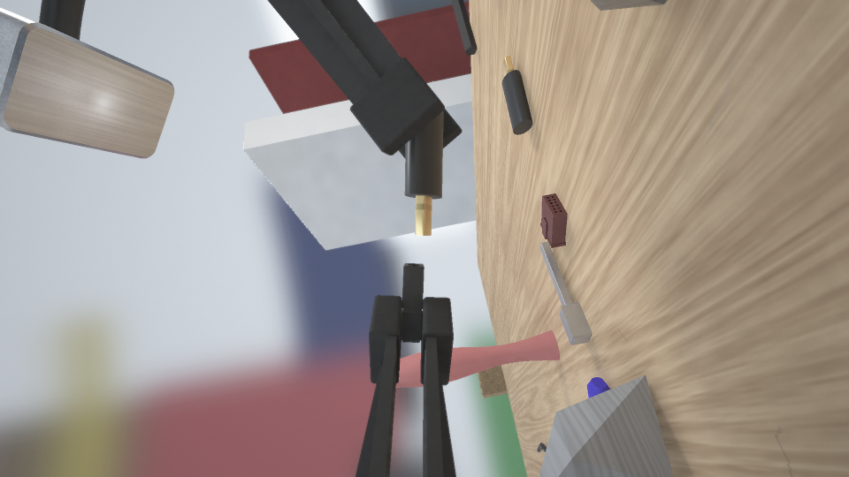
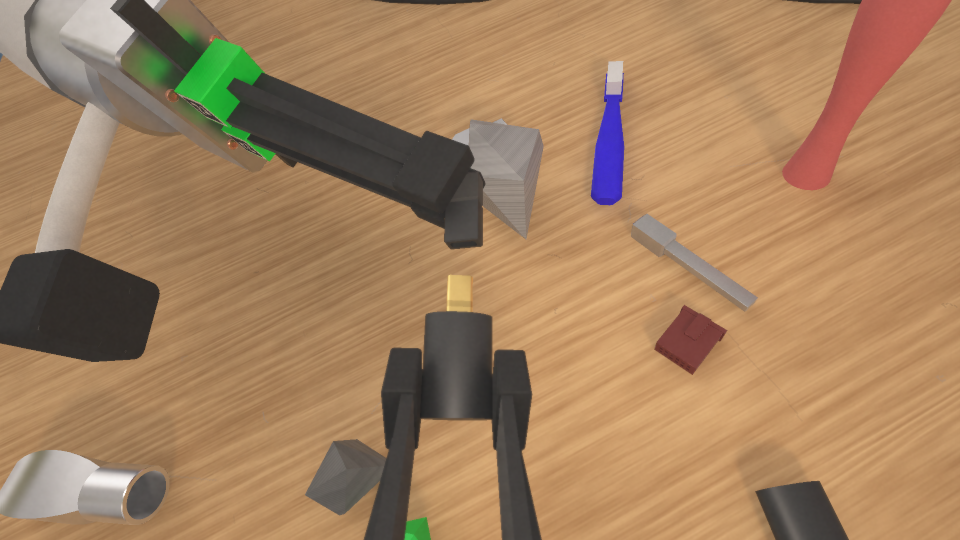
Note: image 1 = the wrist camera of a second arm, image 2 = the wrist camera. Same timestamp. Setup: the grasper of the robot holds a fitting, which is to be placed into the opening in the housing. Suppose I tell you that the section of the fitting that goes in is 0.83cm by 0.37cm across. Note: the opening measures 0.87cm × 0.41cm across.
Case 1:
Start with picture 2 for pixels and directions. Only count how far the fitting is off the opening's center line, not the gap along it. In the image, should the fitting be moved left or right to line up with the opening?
Right
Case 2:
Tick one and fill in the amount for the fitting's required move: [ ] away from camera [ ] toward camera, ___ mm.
Toward camera, 3.3 mm
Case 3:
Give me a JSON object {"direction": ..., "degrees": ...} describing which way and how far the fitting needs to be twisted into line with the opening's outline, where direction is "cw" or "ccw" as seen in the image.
{"direction": "ccw", "degrees": 20}
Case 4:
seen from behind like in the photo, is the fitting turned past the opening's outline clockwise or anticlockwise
clockwise
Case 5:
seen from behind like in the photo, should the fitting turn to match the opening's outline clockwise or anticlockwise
anticlockwise
